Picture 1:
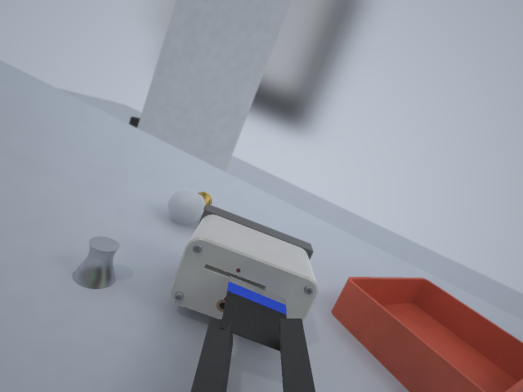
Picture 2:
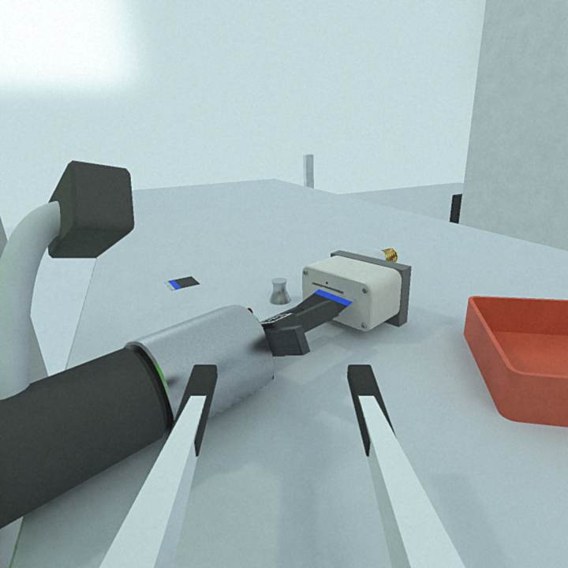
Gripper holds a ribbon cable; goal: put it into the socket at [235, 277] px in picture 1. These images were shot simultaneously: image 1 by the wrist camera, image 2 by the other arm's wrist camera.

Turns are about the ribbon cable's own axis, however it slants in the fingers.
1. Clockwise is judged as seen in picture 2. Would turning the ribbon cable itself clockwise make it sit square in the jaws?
No
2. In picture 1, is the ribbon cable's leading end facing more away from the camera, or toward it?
Away
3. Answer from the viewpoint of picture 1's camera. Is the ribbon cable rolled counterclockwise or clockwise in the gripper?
Clockwise
